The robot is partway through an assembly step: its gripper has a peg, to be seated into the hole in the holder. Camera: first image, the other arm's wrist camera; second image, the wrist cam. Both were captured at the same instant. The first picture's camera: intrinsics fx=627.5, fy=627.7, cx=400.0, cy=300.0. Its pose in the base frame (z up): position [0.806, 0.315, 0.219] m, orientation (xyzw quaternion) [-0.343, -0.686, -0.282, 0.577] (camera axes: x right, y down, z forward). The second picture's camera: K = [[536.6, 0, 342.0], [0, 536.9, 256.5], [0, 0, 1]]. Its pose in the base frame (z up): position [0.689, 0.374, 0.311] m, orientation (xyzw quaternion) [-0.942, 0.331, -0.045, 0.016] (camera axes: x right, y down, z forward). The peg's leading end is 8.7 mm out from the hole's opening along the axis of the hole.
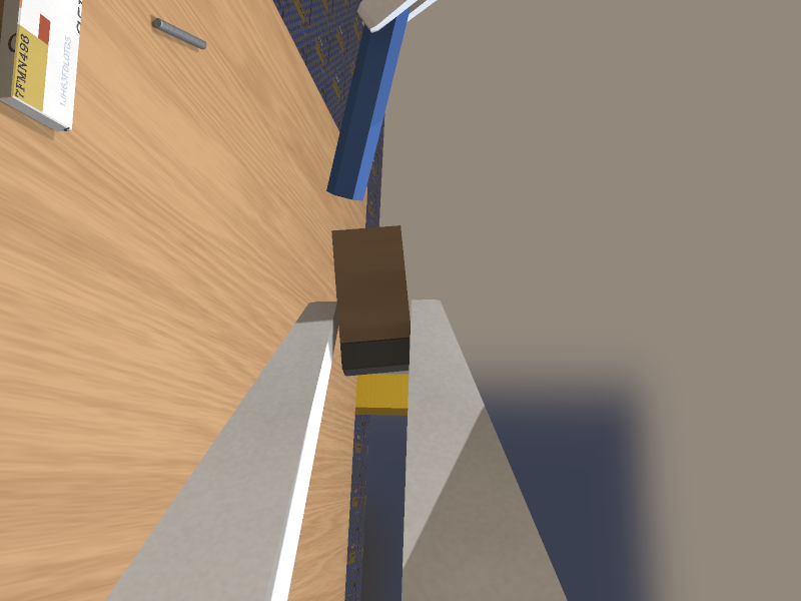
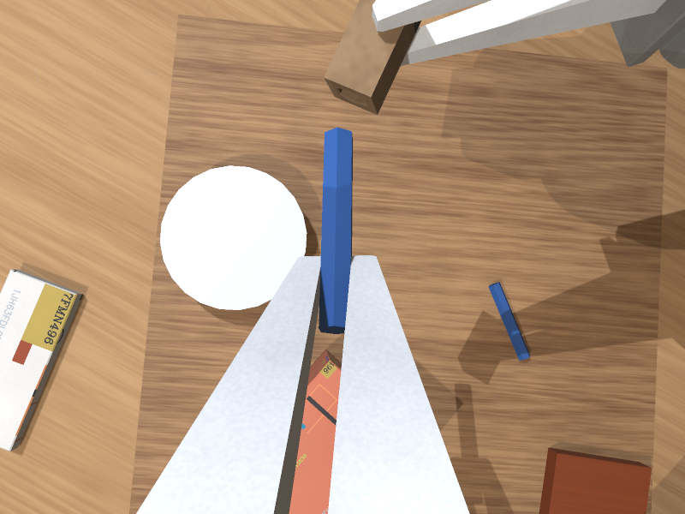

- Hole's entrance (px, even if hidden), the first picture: [366, 237]
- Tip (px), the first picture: [344, 196]
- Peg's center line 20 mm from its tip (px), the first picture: [369, 91]
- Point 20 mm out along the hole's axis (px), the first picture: [358, 141]
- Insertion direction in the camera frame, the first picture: [0.10, 0.97, -0.21]
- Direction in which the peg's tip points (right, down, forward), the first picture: [-0.25, 0.94, 0.24]
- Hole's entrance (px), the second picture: [351, 97]
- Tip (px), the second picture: [338, 136]
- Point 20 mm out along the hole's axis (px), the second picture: [314, 176]
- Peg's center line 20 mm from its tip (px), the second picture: [337, 213]
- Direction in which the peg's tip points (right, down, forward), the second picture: [0.01, -0.93, 0.36]
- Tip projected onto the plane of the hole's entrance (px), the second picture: [354, 102]
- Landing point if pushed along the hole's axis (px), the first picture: [348, 239]
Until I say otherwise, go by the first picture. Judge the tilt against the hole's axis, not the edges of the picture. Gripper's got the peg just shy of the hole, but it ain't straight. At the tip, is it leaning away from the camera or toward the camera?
Away
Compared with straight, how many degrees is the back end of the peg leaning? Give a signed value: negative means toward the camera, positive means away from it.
-28°
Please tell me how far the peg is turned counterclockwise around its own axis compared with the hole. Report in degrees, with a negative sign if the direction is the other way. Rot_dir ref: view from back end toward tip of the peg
-1
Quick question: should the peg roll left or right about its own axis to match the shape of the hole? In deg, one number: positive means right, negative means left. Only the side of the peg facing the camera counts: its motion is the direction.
1
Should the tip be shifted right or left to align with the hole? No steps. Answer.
Right
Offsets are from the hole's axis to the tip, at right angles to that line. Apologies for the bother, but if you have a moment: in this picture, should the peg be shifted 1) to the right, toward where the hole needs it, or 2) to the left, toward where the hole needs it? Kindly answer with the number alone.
1
